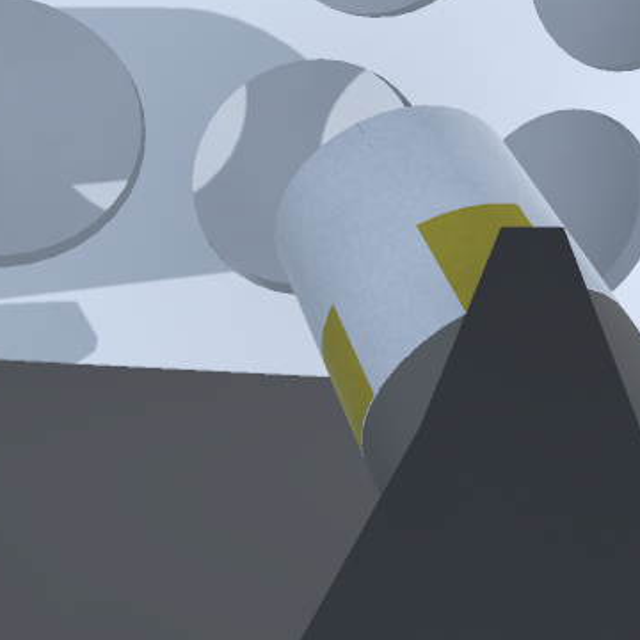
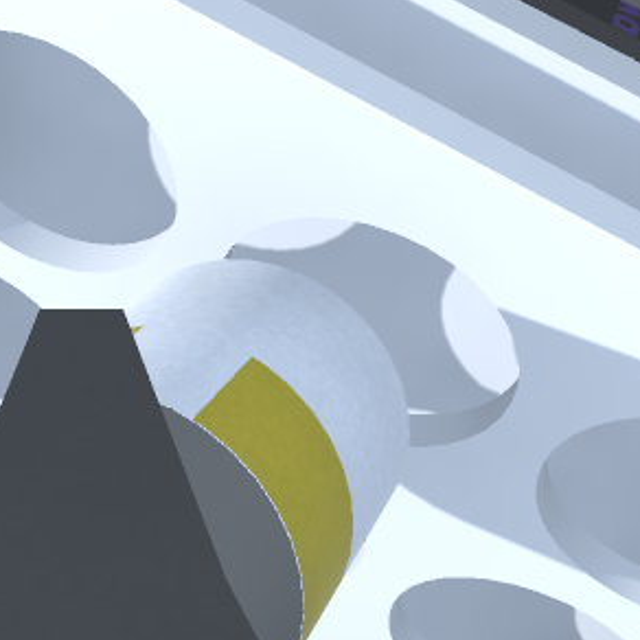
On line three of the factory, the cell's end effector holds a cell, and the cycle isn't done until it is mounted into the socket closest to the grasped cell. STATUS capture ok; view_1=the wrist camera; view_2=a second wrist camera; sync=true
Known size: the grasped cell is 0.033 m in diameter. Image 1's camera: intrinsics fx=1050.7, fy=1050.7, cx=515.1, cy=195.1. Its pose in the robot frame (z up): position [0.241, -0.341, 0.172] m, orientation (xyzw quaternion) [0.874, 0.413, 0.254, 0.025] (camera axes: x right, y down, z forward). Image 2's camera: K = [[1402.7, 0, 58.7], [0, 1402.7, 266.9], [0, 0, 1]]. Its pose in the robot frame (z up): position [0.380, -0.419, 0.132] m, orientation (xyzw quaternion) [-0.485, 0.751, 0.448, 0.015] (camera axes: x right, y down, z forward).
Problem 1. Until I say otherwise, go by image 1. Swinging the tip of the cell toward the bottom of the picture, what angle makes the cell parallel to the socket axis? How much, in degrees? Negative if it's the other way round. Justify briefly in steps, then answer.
Tip at [397, 207]
20 mm back along its center line: [455, 311]
If it were straight, that would be at [453, 252]
The difference has a component of 64.8 px toward the bottom of the picture
At about 7.98 px/mm, that's 64.8 / 7.98 = 8.1 mm
Its back end leans asin(8.1 / 20) = 24° that way, so its tip points toward the top of the picture
Final answer: 24
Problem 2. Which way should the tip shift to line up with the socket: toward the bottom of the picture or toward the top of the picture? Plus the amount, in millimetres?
0.9 mm up
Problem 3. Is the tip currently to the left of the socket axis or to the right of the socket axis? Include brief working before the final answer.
Tip at [397, 207], socket at [318, 180]
Gap along the axis ≈ 14.7 mm
Pushed straight in, it lands at [363, 180]
Its miss has a component of 45.9 px to the right
Scale that way ≈ 6.86 px/mm
Offset = 45.9 / 6.86 = 6.7 mm
Final answer: Right
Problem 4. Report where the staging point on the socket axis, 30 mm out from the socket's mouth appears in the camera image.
[384, 241]
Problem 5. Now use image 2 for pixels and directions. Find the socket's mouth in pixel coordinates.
[359, 338]
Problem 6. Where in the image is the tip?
[252, 408]
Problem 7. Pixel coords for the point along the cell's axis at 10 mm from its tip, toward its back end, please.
[217, 448]
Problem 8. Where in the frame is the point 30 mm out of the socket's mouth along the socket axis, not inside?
[257, 552]
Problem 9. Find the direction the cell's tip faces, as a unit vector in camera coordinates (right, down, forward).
[0.46, -0.31, 0.83]
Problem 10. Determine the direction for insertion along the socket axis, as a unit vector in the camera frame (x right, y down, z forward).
[0.46, -0.66, 0.60]
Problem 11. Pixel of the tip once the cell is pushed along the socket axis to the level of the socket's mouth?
[302, 312]
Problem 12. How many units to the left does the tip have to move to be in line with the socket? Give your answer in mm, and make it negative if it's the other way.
-6.7
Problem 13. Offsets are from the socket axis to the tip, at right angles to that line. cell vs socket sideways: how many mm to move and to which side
6.7 mm, right
